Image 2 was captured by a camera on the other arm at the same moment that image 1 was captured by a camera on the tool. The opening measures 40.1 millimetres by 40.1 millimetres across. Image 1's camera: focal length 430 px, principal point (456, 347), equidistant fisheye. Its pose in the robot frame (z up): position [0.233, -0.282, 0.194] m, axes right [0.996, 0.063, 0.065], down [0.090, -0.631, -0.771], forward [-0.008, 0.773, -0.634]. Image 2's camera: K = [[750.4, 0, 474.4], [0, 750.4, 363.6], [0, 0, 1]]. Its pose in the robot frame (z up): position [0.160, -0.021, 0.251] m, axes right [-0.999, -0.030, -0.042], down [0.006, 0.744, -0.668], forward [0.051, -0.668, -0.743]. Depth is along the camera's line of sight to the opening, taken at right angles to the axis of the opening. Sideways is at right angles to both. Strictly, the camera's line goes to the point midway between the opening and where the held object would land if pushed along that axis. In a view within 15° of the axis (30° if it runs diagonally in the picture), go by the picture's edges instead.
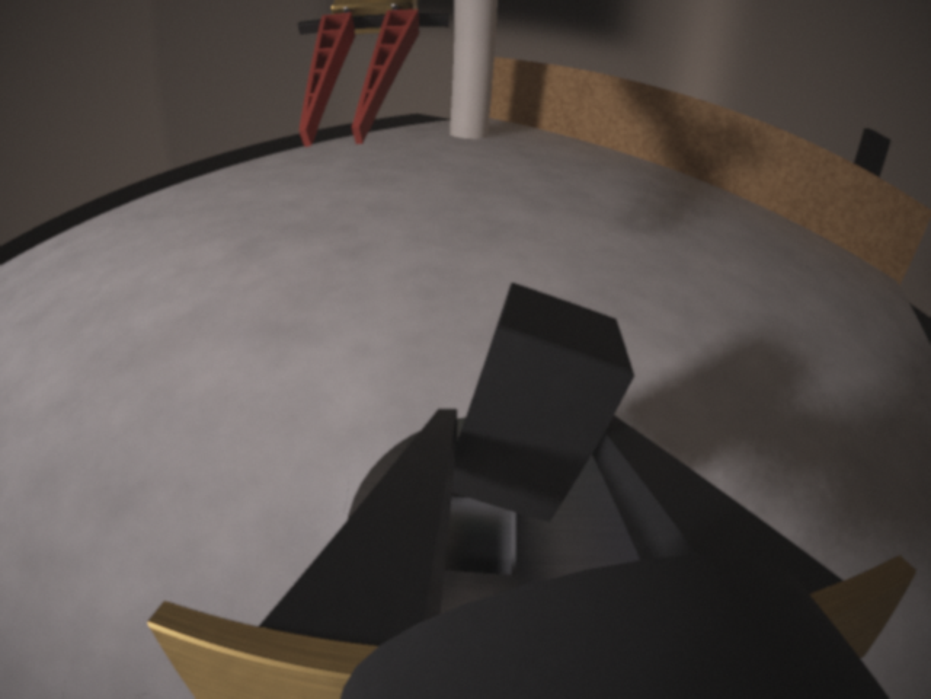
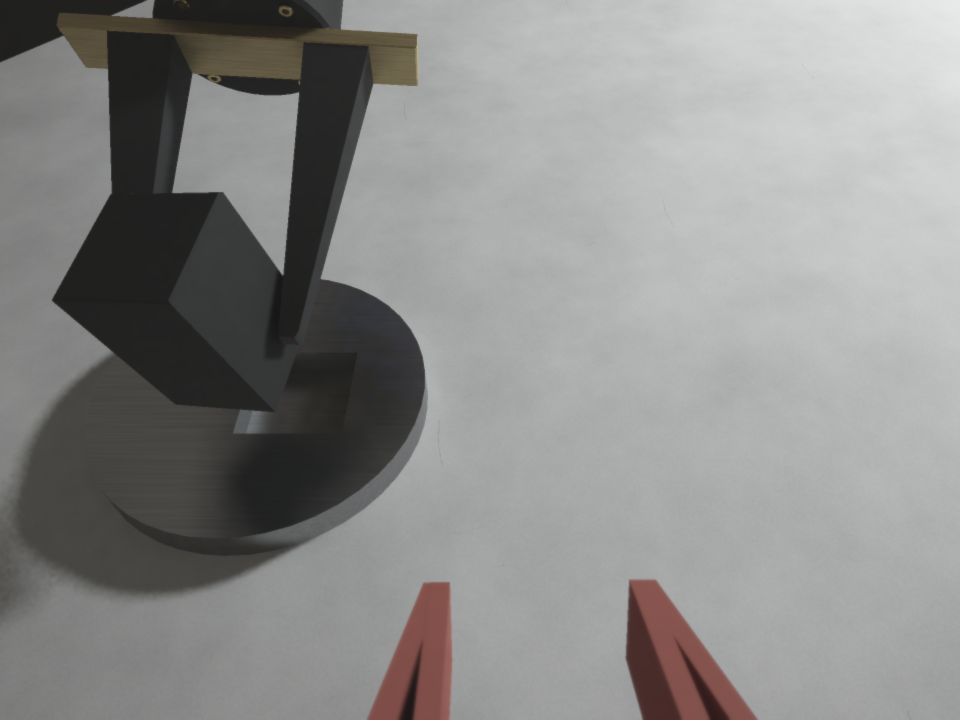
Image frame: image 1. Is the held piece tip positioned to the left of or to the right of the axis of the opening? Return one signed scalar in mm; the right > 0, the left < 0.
8.6
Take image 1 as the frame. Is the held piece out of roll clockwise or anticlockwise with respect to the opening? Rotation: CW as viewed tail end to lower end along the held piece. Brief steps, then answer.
Across its lower end, its midline runs from (454, 454) to (549, 484)
Matched to the opening, that would run from (453, 460) to (549, 478)
So it's rolled about 10° clockwise
Answer: clockwise
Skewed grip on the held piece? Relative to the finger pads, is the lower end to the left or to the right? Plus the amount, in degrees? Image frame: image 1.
left, 16°
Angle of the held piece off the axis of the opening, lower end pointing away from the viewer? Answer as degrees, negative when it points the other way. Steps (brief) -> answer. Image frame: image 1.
Lower end at (502, 470)
50 mm back along its center line: (553, 355)
If it were straight, that would be at (527, 369)
The difference has a component of 22.8 px away from the viewer
At about 2.18 px/mm, that's 22.8 / 2.18 = 10.5 mm
Its tail end leans asin(10.5 / 50) = 12° that way, so its lower end points toward the viewer
Answer: -12
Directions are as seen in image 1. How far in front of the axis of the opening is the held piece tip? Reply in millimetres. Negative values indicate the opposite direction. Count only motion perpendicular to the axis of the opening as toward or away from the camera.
-11.4
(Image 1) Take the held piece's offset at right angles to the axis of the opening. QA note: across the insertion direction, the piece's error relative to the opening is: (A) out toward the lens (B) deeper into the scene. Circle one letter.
B
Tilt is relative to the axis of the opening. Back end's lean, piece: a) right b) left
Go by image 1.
a
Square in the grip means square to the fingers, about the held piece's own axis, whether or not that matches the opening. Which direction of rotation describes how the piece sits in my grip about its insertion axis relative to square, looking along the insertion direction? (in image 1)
Clockwise
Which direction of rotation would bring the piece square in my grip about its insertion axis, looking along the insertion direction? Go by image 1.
Counterclockwise
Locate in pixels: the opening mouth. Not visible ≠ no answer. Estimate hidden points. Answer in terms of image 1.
(466, 526)
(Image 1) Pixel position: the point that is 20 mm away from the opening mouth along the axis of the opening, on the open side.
(471, 502)
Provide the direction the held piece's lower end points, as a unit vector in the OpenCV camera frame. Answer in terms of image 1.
[-0.25, 0.84, 0.47]
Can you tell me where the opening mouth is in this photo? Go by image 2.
(297, 391)
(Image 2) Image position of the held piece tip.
(244, 359)
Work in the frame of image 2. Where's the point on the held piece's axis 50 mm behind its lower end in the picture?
(162, 270)
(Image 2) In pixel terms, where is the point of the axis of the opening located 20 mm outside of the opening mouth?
(285, 355)
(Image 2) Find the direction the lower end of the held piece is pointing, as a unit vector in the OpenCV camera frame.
[0.22, 0.51, 0.83]
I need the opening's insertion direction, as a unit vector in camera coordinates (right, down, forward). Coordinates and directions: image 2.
[0.04, 0.67, 0.74]
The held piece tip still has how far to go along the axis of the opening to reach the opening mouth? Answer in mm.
28.5 mm
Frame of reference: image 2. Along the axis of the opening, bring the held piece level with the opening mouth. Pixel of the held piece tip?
(265, 411)
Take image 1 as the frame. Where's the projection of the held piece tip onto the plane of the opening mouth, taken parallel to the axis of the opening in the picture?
(492, 507)
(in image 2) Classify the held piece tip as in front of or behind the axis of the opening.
in front
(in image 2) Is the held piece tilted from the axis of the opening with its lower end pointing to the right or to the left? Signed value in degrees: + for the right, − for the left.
14
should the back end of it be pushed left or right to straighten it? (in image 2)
right
